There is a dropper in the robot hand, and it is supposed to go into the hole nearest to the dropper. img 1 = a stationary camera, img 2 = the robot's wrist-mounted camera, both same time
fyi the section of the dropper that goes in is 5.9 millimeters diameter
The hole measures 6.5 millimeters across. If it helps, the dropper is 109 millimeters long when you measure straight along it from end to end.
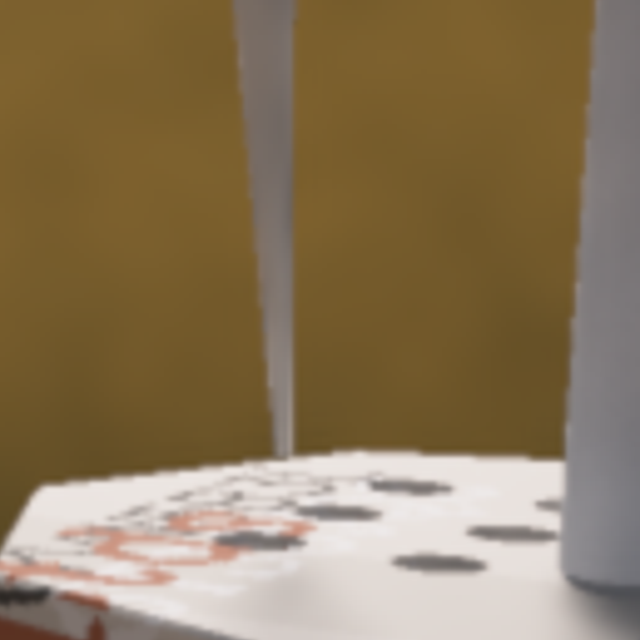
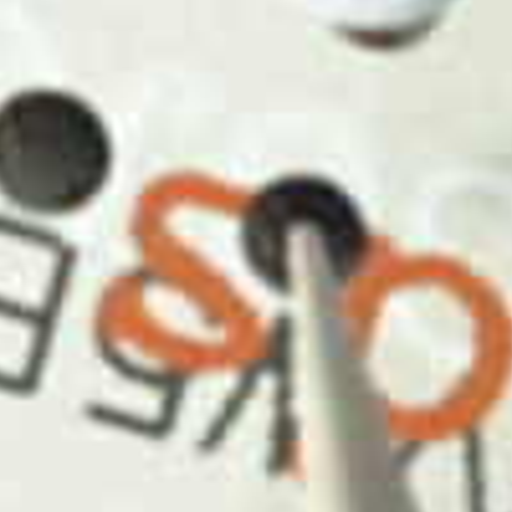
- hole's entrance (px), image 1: [258, 540]
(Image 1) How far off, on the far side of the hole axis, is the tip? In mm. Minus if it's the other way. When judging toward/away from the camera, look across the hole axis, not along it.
-0.8
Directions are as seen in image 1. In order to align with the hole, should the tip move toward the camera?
no
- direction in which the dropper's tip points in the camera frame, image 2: [-0.16, -0.40, 0.90]
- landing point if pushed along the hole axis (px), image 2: [316, 207]
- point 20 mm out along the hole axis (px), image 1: [273, 242]
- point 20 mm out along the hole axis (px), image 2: [258, 339]
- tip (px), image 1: [284, 453]
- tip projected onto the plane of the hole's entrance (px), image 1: [279, 544]
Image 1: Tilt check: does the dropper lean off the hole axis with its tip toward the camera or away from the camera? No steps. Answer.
away
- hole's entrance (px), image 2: [303, 237]
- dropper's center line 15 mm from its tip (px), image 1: [274, 233]
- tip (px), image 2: [304, 236]
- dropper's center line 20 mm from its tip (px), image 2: [333, 375]
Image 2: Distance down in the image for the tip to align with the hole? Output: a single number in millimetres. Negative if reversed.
1.5
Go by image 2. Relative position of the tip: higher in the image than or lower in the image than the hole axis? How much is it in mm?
1.5 mm higher
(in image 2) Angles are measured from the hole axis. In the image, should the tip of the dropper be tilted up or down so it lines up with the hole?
down
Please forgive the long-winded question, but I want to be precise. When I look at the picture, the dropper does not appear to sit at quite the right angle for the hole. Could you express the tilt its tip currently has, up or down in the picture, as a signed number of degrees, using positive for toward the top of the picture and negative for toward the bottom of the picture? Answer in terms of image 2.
+4°
